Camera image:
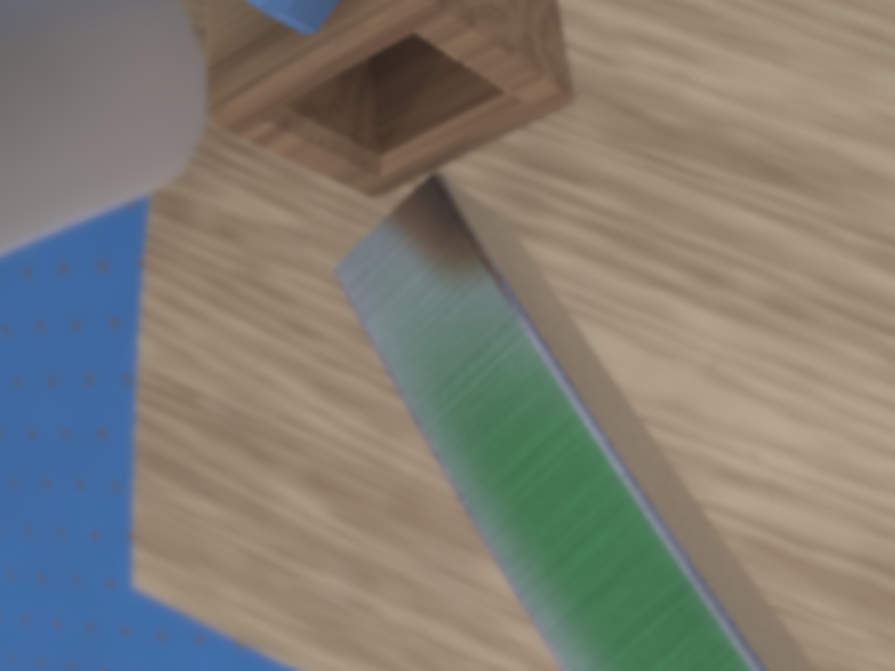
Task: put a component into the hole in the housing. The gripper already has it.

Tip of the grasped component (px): [423, 247]
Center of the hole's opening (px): [396, 109]
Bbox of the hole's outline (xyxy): [280, 43, 509, 168]
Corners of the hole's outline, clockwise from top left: [280, 117], [413, 43], [509, 104], [382, 168]
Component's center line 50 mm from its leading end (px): [665, 631]
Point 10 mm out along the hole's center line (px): [408, 204]
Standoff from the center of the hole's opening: 6.3 mm
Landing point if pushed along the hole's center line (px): [416, 193]
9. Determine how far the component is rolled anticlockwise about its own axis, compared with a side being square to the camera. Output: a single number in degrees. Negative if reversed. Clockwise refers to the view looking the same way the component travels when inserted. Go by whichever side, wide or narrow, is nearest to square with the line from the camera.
18
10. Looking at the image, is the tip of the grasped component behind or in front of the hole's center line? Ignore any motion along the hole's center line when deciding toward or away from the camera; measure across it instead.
Behind
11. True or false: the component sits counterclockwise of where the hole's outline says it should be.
False.
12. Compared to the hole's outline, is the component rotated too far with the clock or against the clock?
with
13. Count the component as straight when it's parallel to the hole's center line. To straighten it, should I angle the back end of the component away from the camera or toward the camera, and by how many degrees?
Away from the camera, 17 degrees
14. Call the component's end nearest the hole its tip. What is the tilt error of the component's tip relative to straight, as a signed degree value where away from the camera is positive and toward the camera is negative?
+17°
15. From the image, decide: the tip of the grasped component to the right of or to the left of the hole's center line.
Right
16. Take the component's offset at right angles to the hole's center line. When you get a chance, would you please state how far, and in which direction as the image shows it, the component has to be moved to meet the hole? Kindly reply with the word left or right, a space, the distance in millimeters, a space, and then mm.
left 1.0 mm
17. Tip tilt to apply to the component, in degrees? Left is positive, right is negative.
-17°
